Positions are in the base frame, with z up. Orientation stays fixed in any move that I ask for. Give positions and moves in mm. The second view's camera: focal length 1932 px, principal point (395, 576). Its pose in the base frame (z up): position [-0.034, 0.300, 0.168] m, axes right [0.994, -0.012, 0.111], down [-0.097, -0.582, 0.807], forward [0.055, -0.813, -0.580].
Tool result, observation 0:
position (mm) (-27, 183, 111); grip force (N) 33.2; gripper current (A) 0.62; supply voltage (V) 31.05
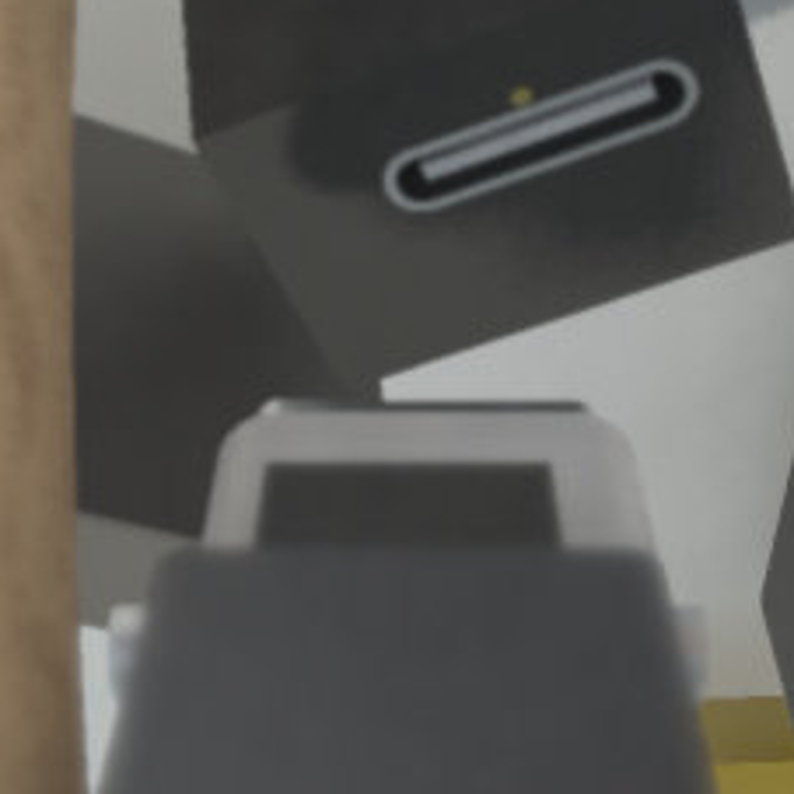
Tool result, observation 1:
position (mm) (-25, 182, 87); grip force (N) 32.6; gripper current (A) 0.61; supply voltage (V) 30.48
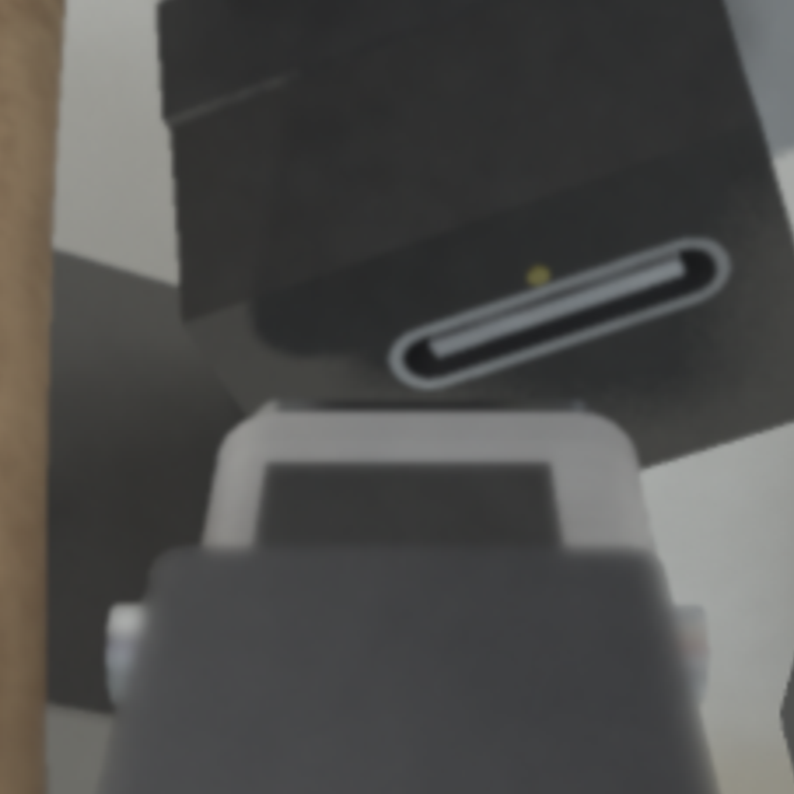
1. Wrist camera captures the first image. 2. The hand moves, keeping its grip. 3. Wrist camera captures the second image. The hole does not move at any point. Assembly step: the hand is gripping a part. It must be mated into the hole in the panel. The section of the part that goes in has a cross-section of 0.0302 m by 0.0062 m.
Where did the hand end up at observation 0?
(-27, 183, 111)
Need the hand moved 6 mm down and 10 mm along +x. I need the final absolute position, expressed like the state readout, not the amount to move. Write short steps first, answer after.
Now at (-25, 182, 87)
Move by (10, 0, -6)
x: -25 + 10 = -15
y: 182 + 0 = 182
z: 87 - 6 = 81
So: (-15, 182, 81)
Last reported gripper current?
0.61 A
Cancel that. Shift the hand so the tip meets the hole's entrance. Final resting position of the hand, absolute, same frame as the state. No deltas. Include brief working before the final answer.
Now at (-25, 182, 87)
Move by (14, -2, -14)
x: -25 + 14 = -11
y: 182 - 2 = 180
z: 87 - 14 = 73
So: (-11, 180, 73)
